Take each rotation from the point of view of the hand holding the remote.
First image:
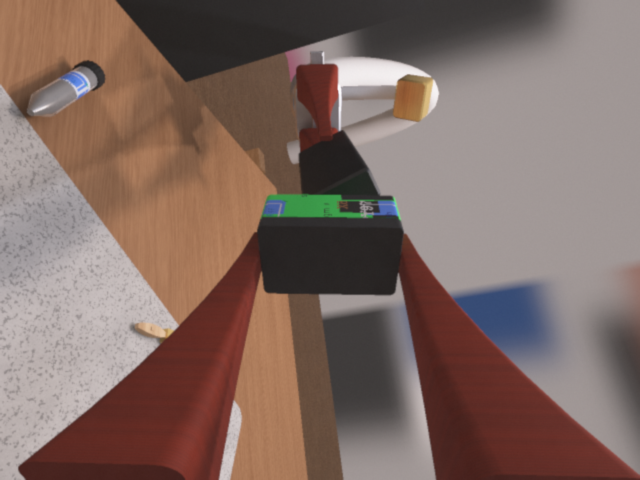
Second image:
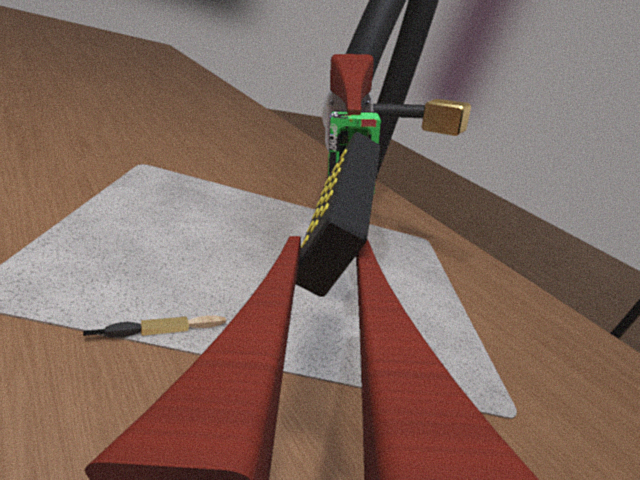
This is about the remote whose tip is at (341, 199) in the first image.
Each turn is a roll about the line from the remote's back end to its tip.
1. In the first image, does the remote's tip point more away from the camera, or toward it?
toward

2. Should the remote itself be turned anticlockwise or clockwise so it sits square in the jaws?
anticlockwise
